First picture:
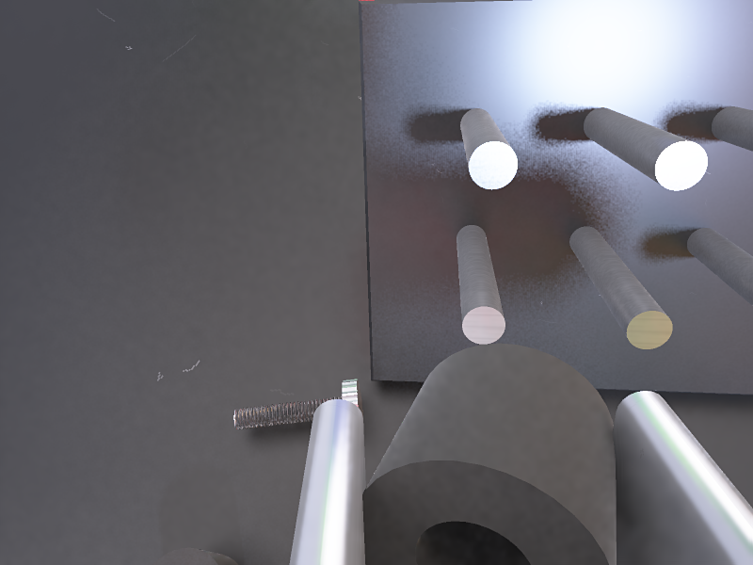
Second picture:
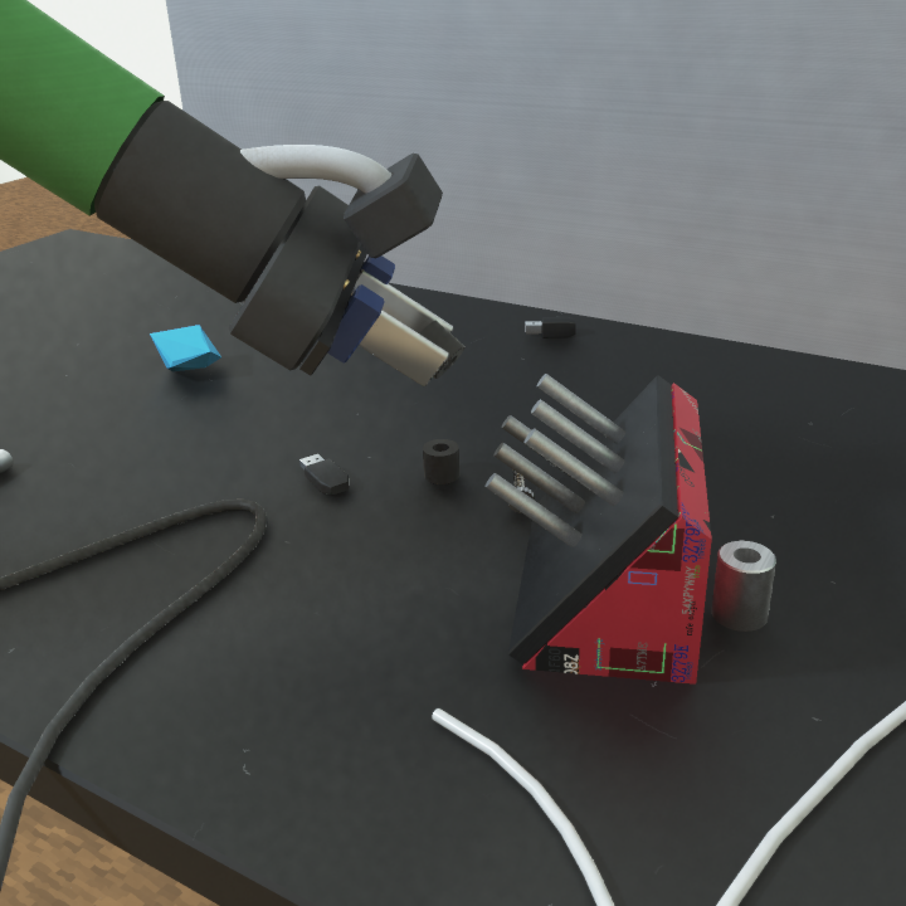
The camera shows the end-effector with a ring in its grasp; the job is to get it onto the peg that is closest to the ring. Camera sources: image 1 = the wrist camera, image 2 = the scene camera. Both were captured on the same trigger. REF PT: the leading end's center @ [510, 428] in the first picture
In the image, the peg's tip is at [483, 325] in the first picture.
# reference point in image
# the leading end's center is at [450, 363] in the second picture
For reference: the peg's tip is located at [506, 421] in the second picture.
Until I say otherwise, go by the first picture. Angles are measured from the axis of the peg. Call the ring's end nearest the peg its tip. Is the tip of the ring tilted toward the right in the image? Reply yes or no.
yes
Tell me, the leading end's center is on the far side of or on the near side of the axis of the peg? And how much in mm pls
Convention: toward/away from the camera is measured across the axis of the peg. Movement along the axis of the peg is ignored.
8 mm to the near side
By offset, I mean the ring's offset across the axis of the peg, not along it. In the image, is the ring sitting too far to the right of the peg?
Yes
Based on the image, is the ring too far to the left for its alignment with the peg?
No
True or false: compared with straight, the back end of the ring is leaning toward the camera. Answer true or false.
true
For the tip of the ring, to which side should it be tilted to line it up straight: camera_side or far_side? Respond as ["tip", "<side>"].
["tip", "camera_side"]
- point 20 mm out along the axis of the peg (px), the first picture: [493, 392]
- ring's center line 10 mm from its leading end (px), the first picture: [493, 495]
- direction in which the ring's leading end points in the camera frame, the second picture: [0.73, 0.68, -0.07]
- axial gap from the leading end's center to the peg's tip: 38 mm
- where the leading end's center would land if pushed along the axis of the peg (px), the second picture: [515, 410]
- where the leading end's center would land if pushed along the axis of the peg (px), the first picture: [485, 284]
